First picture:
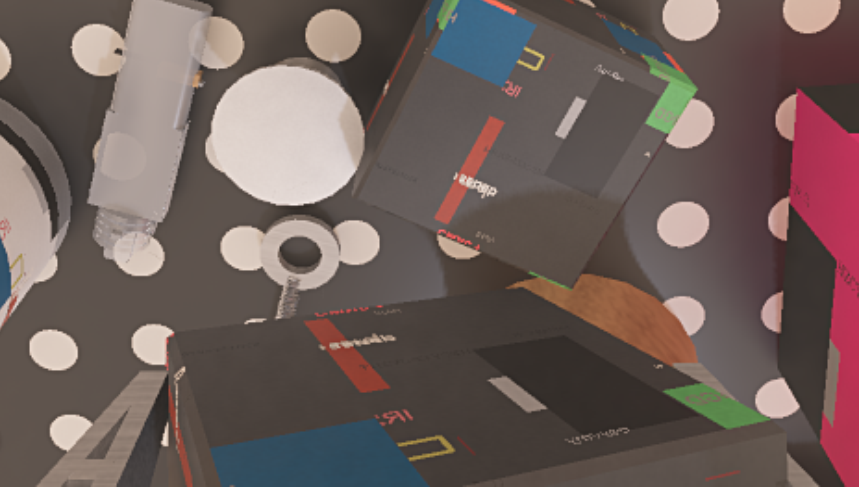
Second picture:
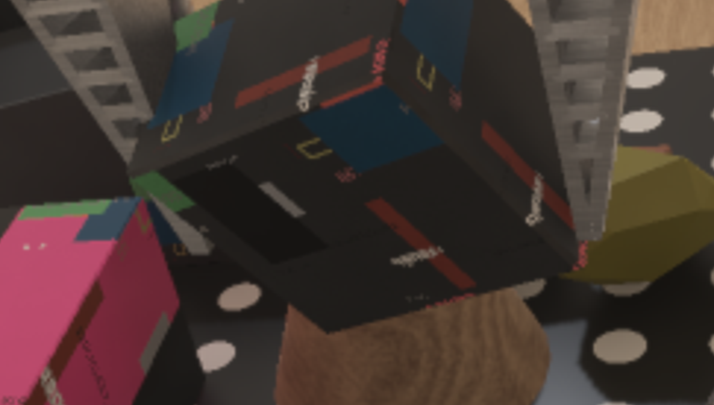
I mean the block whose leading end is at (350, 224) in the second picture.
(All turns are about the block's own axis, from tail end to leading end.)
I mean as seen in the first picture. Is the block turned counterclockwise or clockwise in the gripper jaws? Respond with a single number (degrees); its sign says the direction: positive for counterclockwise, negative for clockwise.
21

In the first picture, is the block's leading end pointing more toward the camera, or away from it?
toward

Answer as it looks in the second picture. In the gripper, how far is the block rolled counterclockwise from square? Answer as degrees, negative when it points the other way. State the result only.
21
